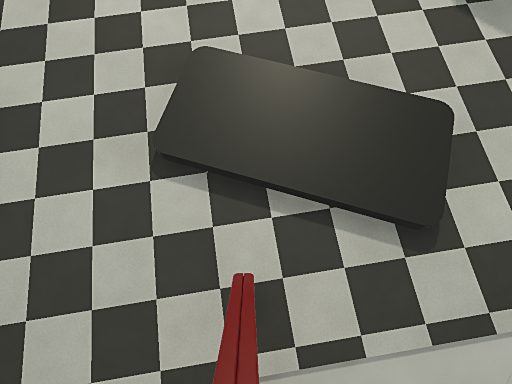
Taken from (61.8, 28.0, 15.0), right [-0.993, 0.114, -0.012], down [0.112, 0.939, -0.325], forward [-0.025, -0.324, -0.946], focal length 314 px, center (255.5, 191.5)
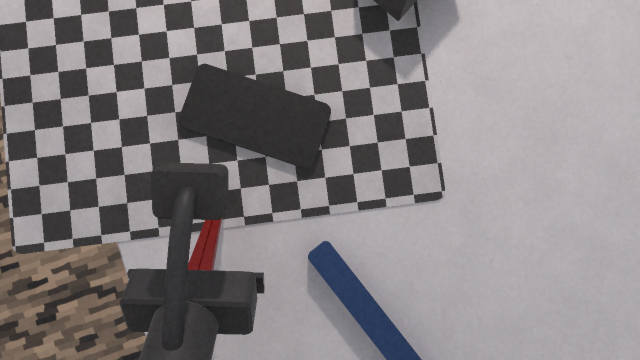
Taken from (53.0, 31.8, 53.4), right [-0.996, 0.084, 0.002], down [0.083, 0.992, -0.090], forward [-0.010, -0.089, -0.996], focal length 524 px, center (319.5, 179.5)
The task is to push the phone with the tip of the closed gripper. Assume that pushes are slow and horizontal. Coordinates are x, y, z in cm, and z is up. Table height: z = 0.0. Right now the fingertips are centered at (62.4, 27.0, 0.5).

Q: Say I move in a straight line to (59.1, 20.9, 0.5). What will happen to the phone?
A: It slides along with almost no turn.

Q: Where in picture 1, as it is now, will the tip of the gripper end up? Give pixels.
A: (295, 147)

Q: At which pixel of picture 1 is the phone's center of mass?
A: (303, 130)

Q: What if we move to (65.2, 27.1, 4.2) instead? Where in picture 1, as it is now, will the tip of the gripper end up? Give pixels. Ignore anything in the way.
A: (153, 284)

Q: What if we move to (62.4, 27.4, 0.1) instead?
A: (245, 286)

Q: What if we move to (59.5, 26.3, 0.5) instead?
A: (304, 254)

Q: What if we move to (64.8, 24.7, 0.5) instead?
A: (186, 233)

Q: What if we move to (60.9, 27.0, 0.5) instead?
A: (275, 274)
